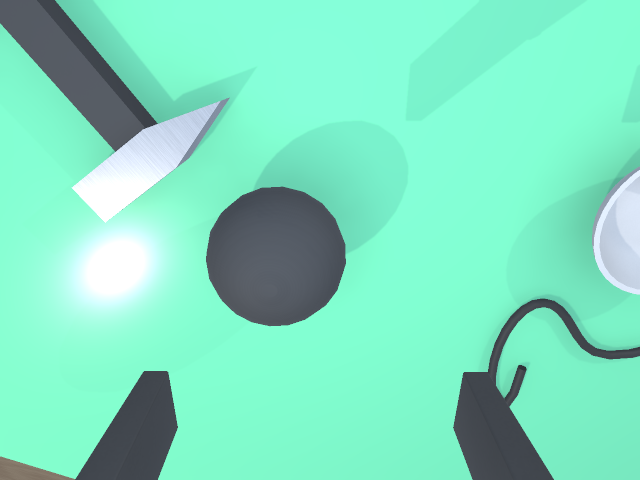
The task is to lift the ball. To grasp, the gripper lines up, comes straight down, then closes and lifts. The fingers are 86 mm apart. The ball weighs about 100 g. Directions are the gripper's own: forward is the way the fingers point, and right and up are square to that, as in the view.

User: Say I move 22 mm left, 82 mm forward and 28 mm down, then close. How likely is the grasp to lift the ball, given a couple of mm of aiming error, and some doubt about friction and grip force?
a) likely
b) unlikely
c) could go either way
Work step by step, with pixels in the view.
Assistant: Open fingertips: (190, 322) and (357, 322)
Their height above the table: 43 mm
Way in: clear.
The fingers overlap it by 17 mm from their tips.
They meet a corner or a slope.
That's too steep for friction to hold.
Answer: b

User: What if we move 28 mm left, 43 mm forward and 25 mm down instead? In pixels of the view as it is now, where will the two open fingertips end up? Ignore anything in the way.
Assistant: (148, 370) and (352, 370)

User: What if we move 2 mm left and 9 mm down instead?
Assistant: (169, 422) and (446, 422)
